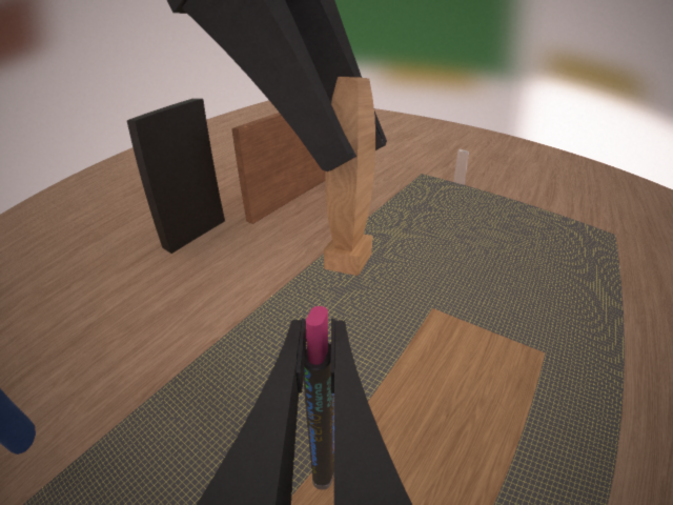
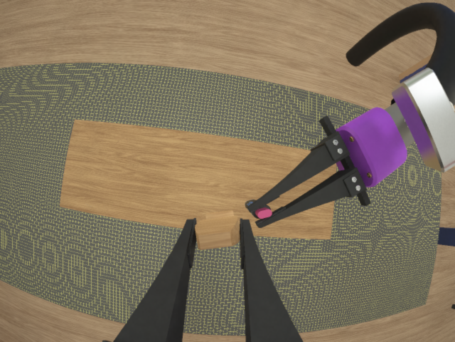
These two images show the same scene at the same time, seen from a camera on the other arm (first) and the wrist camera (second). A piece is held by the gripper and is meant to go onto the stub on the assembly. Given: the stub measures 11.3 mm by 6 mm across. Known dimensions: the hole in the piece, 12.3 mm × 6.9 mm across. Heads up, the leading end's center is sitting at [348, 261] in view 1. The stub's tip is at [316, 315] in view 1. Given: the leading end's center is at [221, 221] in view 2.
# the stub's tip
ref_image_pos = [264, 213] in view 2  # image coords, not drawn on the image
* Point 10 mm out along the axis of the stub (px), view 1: [316, 291]
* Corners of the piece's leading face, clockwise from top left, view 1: [340, 247], [372, 253], [358, 276], [322, 269]
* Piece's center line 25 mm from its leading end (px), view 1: [350, 204]
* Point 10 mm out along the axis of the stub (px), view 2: [266, 215]
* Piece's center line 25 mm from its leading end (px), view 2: [219, 225]
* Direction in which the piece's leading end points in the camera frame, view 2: [0.01, 0.09, 1.00]
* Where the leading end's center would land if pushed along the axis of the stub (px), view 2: [221, 220]
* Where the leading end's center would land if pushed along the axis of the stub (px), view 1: [348, 268]
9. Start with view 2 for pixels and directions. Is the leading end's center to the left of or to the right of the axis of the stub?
Left
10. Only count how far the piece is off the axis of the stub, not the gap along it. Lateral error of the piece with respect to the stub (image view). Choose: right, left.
Left
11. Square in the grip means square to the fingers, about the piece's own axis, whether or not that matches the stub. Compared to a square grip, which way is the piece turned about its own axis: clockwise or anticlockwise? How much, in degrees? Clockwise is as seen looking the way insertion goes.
8° anticlockwise
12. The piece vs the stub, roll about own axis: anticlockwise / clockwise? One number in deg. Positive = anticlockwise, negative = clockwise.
-6
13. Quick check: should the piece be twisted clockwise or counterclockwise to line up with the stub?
counterclockwise
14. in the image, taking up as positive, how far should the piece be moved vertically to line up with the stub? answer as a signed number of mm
+4.9 mm
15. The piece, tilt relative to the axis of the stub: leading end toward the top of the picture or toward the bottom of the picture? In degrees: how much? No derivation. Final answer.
1° down
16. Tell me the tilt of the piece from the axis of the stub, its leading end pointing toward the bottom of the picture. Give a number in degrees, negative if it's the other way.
+1
